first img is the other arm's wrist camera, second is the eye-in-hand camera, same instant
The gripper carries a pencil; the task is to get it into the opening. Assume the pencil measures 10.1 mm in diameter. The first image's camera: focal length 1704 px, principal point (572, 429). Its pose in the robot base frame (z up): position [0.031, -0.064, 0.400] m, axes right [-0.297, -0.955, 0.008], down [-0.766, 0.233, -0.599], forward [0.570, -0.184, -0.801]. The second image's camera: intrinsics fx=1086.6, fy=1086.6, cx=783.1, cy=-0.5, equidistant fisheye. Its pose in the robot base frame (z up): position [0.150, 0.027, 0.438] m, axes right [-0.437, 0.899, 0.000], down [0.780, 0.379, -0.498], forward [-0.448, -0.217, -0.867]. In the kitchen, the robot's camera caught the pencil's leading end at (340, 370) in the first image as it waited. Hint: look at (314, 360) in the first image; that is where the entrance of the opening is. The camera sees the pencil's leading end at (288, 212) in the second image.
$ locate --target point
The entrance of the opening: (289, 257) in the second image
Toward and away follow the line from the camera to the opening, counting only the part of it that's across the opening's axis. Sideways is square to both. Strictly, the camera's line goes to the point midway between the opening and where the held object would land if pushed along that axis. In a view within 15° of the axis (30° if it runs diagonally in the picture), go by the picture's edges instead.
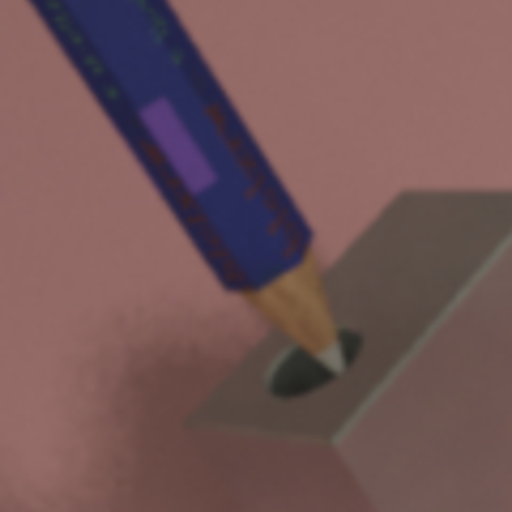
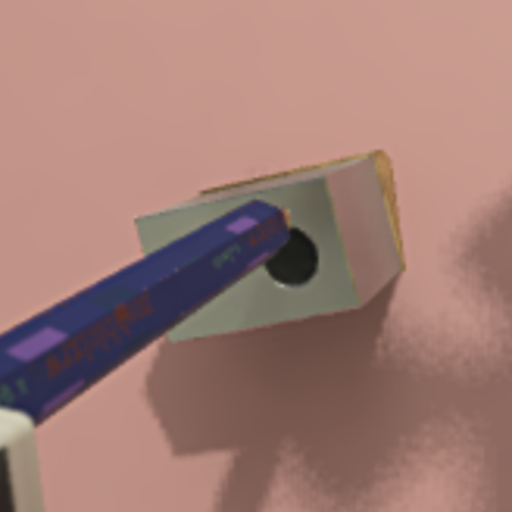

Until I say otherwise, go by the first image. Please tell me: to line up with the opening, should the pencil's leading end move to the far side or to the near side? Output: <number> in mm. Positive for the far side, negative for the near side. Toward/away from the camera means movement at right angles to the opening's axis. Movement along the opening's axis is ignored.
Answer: 8.3

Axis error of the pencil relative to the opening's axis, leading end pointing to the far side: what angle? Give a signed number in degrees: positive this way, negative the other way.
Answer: -2

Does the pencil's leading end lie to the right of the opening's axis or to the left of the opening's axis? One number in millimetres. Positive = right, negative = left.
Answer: 1.7

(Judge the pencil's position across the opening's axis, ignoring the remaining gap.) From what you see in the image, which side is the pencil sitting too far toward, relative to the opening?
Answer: The right
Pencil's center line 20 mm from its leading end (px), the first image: (234, 207)
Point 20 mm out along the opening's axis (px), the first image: (214, 205)
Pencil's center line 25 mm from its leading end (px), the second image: (238, 243)
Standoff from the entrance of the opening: 1.8 mm
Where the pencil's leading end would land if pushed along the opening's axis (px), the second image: (291, 211)
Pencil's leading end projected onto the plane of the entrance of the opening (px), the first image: (348, 383)

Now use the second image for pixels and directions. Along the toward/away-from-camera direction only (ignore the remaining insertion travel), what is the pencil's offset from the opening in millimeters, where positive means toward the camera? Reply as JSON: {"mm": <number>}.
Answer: {"mm": 4.8}

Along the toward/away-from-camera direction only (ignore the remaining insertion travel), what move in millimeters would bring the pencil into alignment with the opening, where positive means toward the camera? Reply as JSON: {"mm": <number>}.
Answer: {"mm": -4.8}
